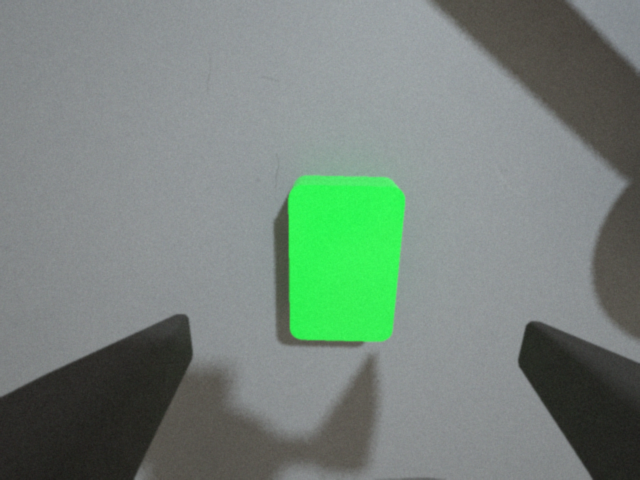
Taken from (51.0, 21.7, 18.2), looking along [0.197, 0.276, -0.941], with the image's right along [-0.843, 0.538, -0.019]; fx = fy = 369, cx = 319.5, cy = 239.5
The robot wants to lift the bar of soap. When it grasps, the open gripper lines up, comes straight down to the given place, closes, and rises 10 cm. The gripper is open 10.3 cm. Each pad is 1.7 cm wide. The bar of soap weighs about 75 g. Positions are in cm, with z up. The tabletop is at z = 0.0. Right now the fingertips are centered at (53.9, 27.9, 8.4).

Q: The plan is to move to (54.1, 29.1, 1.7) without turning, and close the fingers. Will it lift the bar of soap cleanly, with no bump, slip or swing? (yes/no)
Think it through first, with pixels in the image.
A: Open fingertips: (250, 275) and (459, 279)
Their height above the table: 1.7 cm
Way in: clear.
The fingers overlap it by 0.7 cm from their tips.
Width at the pads: 5.1 cm
Once gripped, the pads press on it head-on.
Weight: about 75 g
Center of mass: (342, 259), 0.7 cm horizontally from the middle of where it's gripped
The pads can hold that.
Answer: yes

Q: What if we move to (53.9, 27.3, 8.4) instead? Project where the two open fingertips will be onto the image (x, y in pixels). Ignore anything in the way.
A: (177, 320) and (513, 327)

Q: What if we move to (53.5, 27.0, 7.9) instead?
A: (186, 298) and (515, 305)
